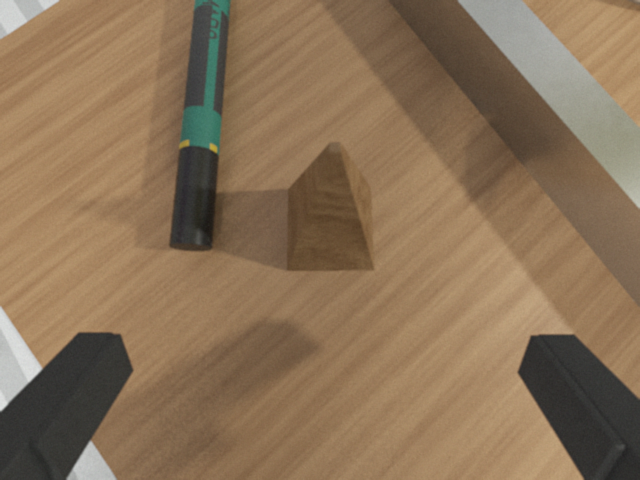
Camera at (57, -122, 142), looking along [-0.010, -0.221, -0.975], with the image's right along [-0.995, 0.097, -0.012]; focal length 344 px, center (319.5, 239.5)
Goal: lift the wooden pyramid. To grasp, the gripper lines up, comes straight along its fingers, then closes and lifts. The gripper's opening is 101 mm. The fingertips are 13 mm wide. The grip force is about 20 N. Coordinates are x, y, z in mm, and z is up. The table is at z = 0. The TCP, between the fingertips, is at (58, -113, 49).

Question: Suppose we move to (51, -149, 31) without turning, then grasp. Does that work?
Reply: Yes.

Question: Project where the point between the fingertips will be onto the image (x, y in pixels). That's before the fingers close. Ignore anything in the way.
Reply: (333, 230)

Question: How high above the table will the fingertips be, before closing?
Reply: 31 mm

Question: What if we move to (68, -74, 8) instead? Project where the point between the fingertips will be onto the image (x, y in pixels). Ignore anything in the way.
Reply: (307, 461)

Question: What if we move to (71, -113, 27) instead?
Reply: (282, 349)
